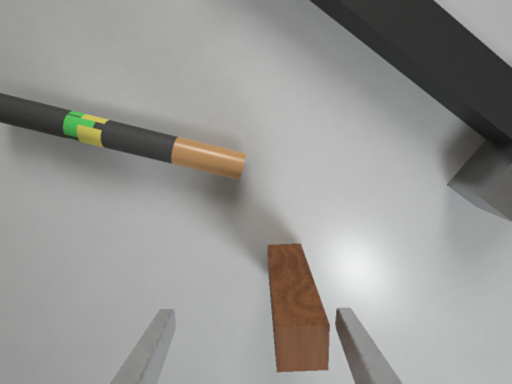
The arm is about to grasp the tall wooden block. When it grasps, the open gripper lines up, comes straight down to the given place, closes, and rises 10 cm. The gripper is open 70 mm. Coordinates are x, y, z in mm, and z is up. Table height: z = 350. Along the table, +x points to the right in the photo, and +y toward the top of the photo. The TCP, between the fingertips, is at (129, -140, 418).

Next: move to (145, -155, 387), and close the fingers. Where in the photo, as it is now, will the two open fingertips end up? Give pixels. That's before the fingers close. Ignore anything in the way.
(222, 300) and (347, 299)

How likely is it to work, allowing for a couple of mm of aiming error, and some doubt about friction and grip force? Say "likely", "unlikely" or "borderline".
likely

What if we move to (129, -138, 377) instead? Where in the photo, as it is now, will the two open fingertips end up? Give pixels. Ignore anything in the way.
(194, 263) and (315, 262)
